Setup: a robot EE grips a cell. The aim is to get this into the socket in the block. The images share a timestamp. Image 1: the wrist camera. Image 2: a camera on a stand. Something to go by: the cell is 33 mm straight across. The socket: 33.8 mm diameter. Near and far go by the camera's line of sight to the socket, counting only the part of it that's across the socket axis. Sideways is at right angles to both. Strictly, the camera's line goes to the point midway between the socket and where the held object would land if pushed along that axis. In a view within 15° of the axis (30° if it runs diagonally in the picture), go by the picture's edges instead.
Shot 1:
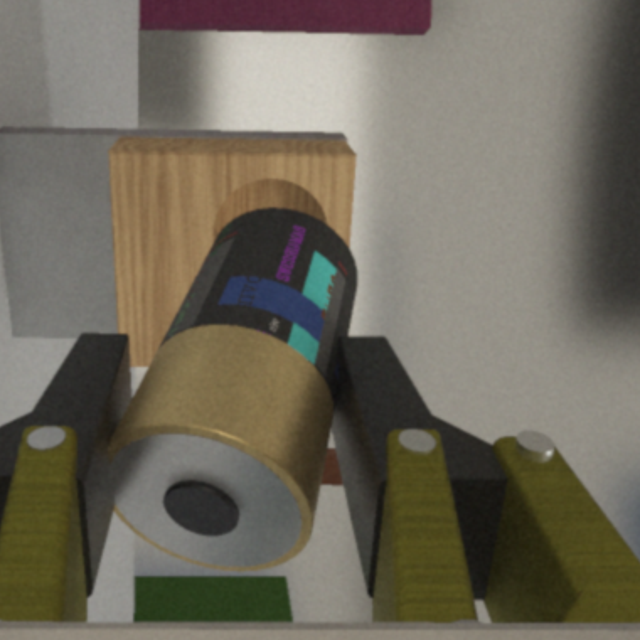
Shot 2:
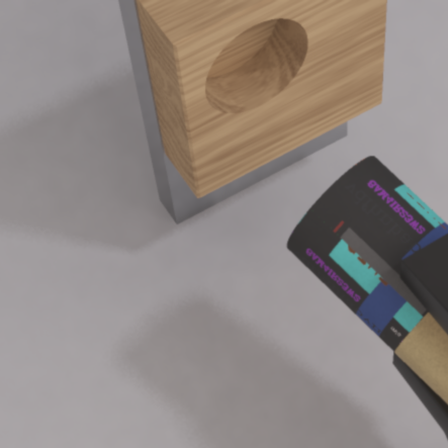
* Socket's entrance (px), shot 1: (270, 235)
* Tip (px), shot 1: (282, 272)
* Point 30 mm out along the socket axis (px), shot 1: (275, 273)
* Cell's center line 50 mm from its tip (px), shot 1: (222, 447)
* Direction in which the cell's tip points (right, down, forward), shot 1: [0.23, -0.54, 0.81]
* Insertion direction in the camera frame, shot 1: [-0.01, -0.35, 0.94]
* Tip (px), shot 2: (330, 201)
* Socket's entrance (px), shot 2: (257, 67)
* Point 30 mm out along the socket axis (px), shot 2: (315, 138)
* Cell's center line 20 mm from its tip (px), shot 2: (385, 254)
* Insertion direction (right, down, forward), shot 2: [-0.53, -0.71, 0.46]
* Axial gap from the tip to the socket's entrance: 49.8 mm
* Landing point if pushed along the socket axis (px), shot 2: (232, 78)
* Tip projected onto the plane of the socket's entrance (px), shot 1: (272, 208)
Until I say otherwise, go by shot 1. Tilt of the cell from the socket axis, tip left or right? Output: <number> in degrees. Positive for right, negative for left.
16
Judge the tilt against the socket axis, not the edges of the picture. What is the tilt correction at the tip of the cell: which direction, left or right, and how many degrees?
Left, 16°
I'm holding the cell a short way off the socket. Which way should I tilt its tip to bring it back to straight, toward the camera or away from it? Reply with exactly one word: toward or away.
away
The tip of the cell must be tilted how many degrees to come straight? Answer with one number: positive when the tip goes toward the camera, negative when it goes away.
-12°
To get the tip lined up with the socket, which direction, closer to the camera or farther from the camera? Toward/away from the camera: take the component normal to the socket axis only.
Farther
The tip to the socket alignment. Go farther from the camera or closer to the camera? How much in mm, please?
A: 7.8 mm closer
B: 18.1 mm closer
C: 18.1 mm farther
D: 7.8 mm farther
D
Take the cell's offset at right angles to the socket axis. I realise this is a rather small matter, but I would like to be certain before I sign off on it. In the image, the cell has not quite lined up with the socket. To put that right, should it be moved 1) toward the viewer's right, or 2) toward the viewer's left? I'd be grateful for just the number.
2
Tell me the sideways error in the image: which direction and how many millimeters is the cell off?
Right, 1.6 mm
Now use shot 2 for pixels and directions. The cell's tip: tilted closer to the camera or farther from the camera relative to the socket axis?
Closer
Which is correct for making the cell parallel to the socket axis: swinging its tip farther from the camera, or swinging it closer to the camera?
Farther
